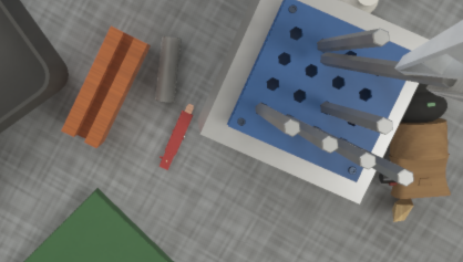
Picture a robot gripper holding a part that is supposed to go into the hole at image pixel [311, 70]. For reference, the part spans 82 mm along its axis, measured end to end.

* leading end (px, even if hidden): [325, 58]
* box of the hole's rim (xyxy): [305, 64, 318, 77]
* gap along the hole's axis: 11.3 mm
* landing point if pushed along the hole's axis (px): [319, 59]
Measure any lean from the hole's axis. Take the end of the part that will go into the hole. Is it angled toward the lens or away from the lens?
Toward the lens
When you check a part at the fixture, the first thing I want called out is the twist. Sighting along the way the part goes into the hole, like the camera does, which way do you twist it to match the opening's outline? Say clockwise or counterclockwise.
counterclockwise
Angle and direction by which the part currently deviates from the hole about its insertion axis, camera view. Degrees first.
9° clockwise
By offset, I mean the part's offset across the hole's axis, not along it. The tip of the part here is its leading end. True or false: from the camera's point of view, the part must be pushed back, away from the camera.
False
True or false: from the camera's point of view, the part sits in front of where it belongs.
False
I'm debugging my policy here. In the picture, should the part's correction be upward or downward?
Downward
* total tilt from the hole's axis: 15 degrees
